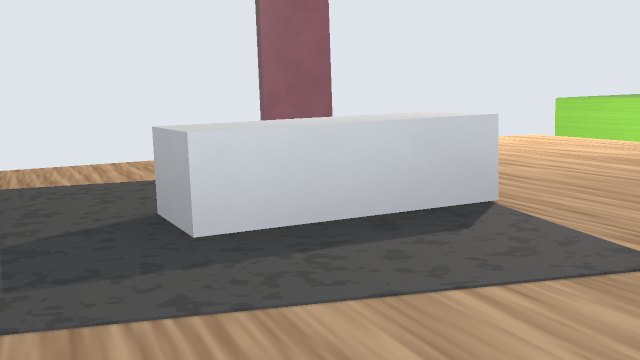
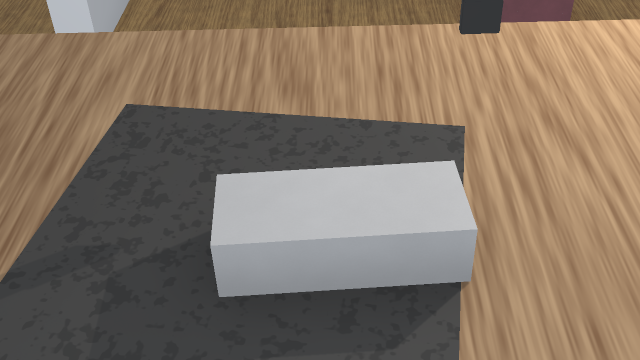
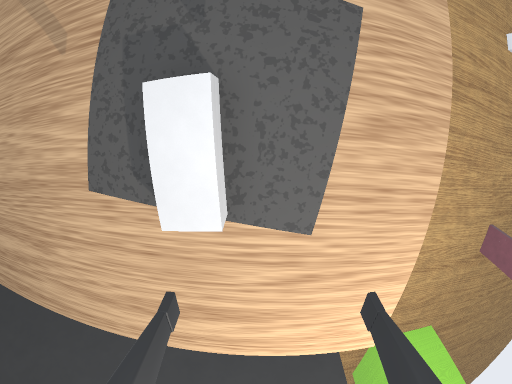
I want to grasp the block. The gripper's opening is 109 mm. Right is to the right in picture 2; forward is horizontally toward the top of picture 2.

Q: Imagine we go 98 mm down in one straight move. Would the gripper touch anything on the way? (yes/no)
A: yes
